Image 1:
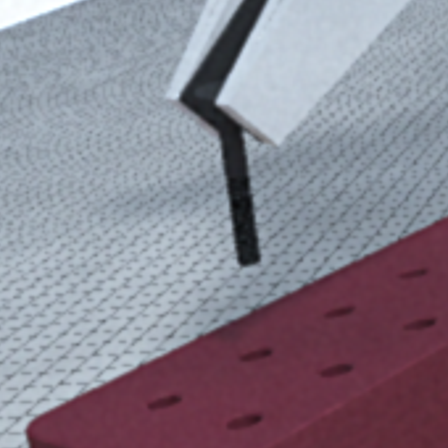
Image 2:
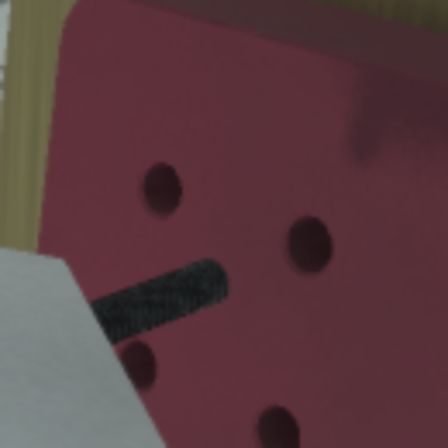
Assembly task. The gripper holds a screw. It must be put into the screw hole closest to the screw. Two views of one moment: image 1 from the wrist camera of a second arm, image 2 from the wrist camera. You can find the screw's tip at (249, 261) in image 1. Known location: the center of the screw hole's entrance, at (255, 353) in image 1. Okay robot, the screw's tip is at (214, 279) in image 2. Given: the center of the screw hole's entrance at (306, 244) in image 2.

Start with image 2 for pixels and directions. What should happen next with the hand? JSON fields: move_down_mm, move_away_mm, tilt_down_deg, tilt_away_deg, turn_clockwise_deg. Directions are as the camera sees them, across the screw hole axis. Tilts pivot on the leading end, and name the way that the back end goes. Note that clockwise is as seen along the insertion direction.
{"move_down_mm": -1.4, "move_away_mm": 1.9, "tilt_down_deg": -7, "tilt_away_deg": -6, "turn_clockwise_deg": 0}
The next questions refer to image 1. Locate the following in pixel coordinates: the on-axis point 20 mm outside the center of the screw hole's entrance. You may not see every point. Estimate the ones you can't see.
(230, 236)
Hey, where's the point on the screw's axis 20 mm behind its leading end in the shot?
(232, 145)
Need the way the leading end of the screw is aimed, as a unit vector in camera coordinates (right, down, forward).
[0.10, 0.94, 0.31]
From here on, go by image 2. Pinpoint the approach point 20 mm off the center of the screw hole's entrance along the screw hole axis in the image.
(153, 275)
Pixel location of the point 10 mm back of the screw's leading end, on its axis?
(125, 313)
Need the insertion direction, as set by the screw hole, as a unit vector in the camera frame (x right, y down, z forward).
[0.74, -0.14, 0.66]
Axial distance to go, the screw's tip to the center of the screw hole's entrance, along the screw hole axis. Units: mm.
15 mm
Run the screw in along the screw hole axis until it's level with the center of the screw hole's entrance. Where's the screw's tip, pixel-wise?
(326, 256)
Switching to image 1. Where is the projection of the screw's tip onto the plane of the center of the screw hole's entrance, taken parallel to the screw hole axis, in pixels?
(268, 348)
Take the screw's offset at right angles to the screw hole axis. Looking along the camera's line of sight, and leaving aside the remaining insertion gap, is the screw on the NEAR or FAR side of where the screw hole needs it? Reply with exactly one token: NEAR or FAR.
FAR
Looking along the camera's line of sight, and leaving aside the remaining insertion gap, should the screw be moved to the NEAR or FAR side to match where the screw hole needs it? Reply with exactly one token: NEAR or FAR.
NEAR
